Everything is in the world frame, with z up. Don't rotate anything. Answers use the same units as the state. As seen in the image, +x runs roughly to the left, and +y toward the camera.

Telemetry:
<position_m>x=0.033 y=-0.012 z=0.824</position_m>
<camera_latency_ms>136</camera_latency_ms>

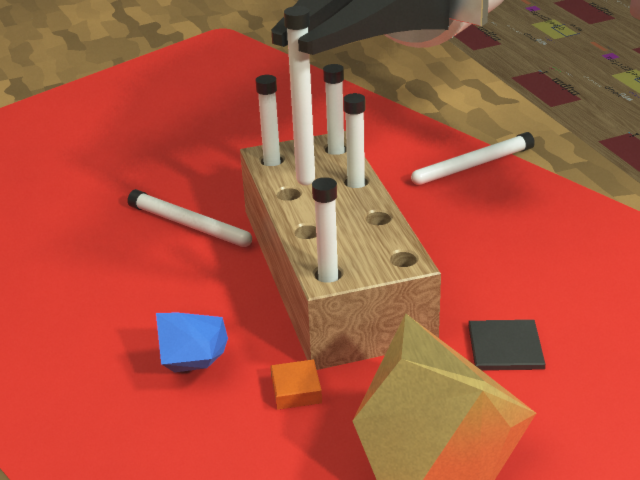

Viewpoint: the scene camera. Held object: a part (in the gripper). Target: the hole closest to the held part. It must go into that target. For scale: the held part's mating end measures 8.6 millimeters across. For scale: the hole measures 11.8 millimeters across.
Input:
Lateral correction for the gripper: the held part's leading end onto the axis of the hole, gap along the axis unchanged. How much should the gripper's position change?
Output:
x=0.001 y=0.001 z=0.000
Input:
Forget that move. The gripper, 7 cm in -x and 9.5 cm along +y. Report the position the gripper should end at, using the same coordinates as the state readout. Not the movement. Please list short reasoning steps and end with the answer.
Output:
Now at x=0.033 y=-0.012 z=0.824
Move by x=-0.070 y=0.095 z=0.000
x: 0.033 - 0.070 = -0.037
y: -0.012 + 0.095 = 0.083
z: 0.824 + 0.000 = 0.824
Answer: x=-0.037 y=0.083 z=0.824
